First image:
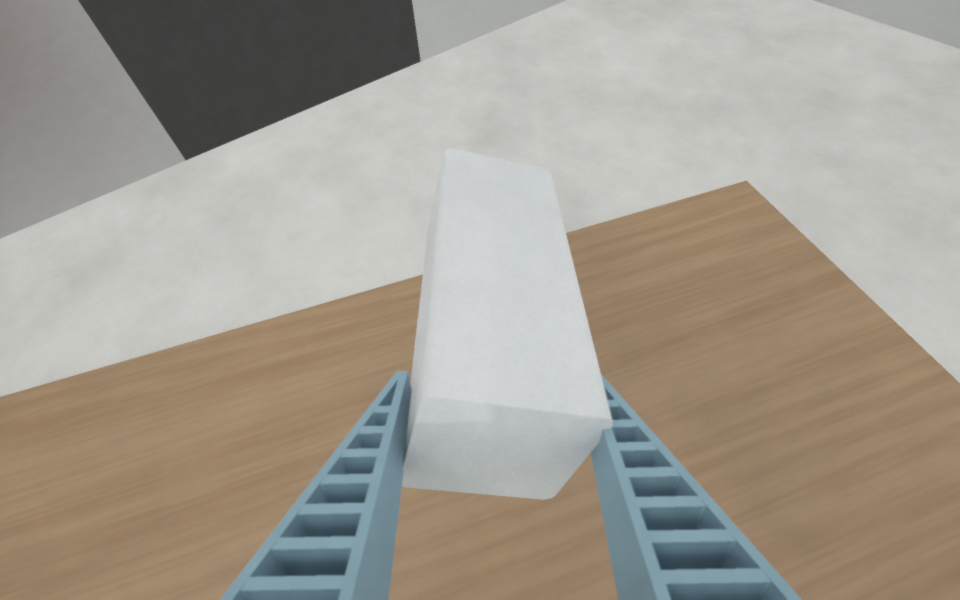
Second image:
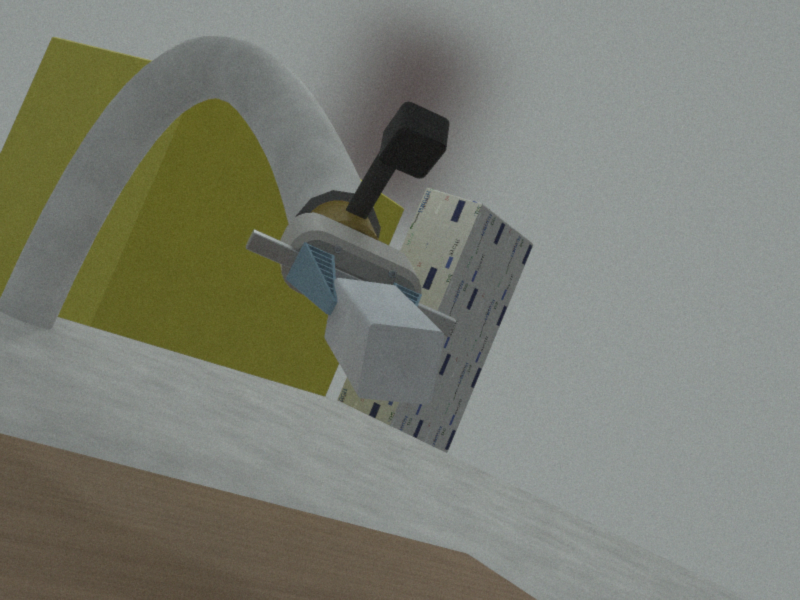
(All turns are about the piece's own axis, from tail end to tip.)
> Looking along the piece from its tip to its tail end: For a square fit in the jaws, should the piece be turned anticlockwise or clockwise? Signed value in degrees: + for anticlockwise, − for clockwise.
-16
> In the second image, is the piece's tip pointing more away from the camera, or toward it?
Toward
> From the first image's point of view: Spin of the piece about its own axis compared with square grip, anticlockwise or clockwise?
Clockwise
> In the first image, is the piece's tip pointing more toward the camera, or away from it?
Away
